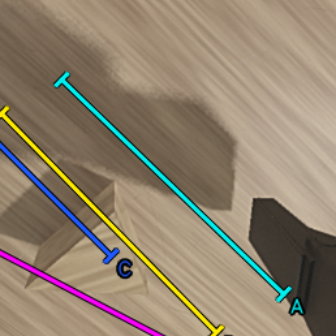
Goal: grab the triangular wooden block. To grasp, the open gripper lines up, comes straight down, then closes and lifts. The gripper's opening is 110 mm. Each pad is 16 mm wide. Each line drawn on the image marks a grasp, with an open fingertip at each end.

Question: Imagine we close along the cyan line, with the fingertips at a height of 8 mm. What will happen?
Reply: The fingers miss it, and close on air.
